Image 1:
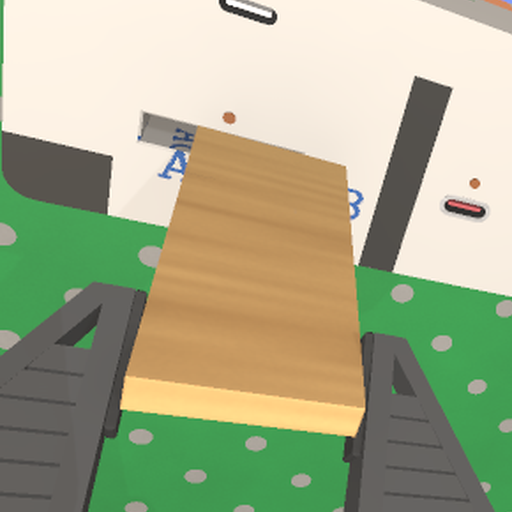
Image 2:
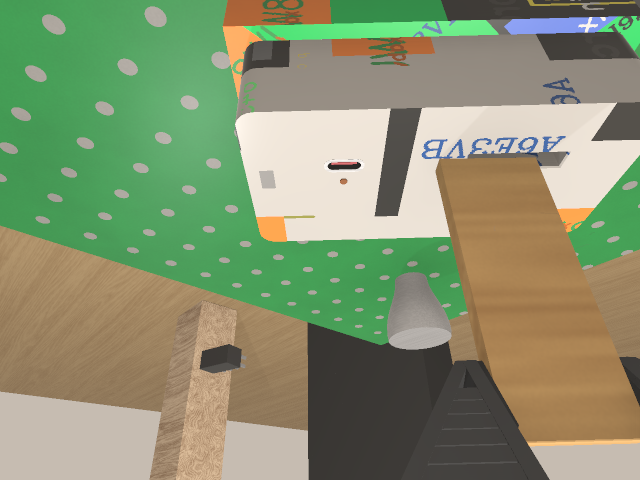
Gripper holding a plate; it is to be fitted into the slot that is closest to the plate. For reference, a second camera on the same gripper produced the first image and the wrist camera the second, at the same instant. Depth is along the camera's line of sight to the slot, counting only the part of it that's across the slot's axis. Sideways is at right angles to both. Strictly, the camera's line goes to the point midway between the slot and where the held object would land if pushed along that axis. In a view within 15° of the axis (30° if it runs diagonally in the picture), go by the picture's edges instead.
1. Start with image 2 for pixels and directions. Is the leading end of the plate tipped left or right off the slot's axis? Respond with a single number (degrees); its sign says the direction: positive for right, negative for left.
0

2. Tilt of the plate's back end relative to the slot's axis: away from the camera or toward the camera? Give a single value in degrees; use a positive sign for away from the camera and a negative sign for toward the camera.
0

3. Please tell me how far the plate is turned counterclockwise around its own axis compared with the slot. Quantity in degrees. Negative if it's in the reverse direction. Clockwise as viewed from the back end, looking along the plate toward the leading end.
-1

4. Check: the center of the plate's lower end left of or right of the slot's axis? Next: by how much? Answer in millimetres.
left, 7 mm

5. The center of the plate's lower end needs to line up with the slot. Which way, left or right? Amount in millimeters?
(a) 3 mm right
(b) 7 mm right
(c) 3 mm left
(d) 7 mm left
b

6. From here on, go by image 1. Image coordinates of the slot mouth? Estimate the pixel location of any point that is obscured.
(224, 148)

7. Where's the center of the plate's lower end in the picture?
(272, 157)

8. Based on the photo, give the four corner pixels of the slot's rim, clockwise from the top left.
(143, 113), (302, 154), (296, 180), (139, 141)

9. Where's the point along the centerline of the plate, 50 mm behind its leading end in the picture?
(257, 325)

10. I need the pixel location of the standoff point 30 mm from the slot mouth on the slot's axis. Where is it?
(205, 235)

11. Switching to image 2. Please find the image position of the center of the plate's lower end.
(484, 163)

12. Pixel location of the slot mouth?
(515, 161)

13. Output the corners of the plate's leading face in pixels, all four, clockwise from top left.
(439, 158), (535, 156), (527, 169), (435, 170)

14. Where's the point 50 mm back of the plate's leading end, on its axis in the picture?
(545, 354)

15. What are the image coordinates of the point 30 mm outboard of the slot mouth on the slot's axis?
(553, 261)

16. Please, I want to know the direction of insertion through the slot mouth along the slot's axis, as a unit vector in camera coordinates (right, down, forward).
[-0.02, -0.83, 0.55]

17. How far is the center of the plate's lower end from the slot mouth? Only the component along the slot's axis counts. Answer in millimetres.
0 mm

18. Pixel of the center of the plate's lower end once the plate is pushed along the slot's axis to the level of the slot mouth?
(484, 163)

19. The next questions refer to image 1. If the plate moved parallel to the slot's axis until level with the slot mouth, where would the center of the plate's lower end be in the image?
(272, 157)
